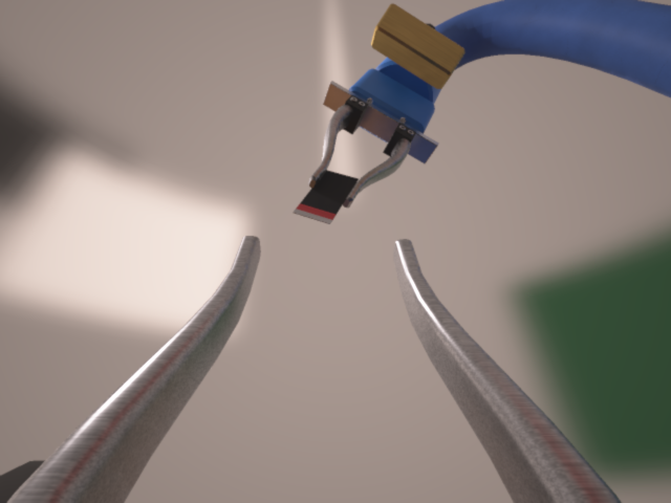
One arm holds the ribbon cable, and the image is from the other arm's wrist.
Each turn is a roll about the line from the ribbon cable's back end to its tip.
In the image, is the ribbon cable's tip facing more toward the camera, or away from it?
Toward
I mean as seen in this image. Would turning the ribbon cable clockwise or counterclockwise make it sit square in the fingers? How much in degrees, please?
18° clockwise
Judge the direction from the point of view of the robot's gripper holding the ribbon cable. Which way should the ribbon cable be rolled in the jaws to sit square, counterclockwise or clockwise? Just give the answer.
Counterclockwise
